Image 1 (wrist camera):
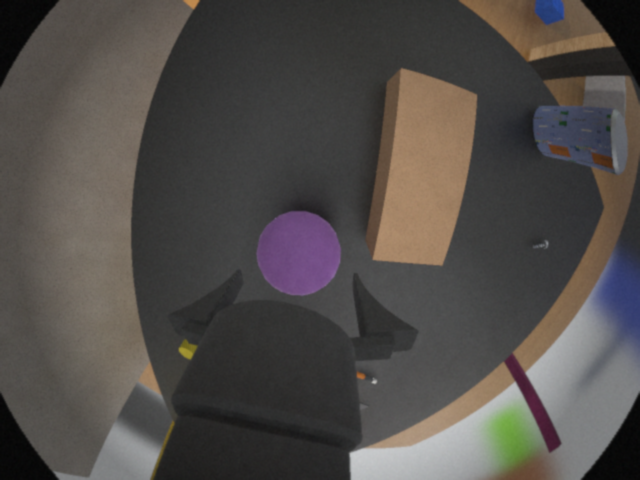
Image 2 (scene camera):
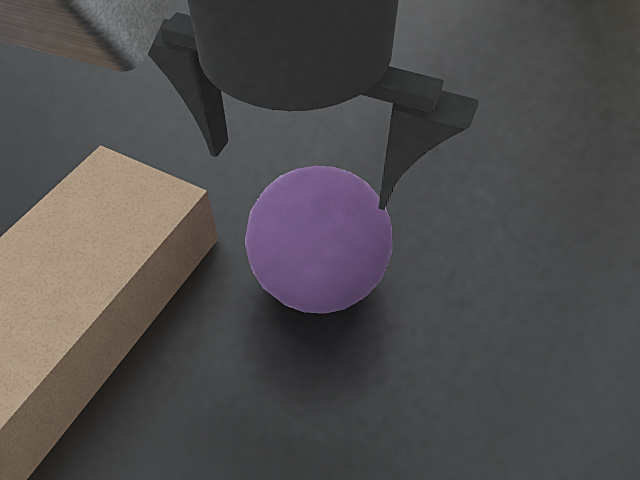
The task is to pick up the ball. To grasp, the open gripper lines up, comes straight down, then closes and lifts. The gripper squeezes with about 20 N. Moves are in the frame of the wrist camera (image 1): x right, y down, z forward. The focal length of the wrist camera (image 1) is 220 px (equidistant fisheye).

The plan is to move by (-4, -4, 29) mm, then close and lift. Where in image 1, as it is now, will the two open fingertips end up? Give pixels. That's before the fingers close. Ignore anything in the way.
(250, 265) and (342, 267)

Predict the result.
It slips out of the fingers as they lift.
